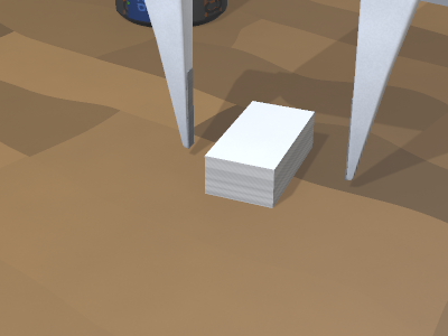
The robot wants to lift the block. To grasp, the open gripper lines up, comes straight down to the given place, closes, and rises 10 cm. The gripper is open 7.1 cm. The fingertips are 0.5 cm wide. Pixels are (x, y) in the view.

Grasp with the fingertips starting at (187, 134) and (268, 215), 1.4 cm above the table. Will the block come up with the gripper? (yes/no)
no
